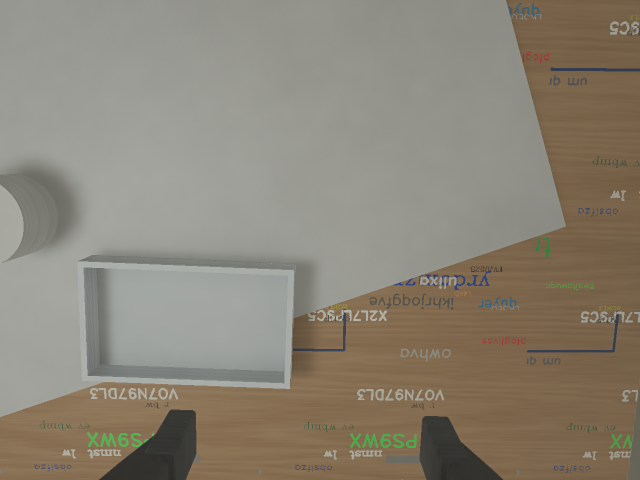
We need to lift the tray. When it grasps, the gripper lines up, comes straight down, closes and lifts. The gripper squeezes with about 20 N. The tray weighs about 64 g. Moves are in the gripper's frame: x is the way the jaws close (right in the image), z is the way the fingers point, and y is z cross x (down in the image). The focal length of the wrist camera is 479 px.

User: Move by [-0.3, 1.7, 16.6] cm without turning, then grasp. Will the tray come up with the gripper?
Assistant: Yes
